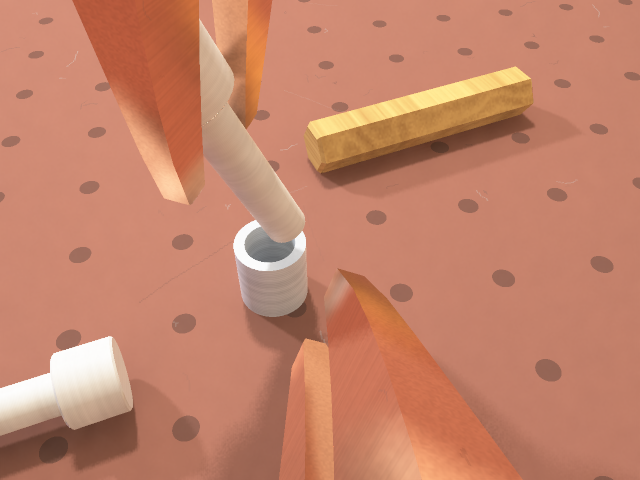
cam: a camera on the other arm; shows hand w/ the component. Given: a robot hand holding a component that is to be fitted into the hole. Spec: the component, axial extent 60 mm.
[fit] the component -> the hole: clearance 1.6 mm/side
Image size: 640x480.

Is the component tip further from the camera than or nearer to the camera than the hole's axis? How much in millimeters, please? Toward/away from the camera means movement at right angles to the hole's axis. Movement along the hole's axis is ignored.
nearer, 2 mm

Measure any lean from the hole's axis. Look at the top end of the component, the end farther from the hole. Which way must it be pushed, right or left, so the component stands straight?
Right

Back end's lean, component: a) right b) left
b

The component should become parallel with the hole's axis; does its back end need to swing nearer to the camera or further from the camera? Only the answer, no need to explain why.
further

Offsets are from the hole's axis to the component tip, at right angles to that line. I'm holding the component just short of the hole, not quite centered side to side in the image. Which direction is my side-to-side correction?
Leftward.

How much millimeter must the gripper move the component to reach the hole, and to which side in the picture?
4 mm to the left

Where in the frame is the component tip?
x=286, y=224

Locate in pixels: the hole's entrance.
x=269, y=243

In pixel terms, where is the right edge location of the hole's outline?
x=295, y=240

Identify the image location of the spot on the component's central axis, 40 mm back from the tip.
x=207, y=118

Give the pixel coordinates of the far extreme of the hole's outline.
x=268, y=224

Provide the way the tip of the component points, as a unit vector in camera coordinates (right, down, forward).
[0.34, 0.49, 0.80]

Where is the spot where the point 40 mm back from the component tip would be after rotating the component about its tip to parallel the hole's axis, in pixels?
x=276, y=84

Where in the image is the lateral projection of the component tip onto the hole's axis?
x=267, y=220

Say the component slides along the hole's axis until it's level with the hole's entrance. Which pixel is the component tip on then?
x=287, y=247

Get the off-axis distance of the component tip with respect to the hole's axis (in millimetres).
5 mm
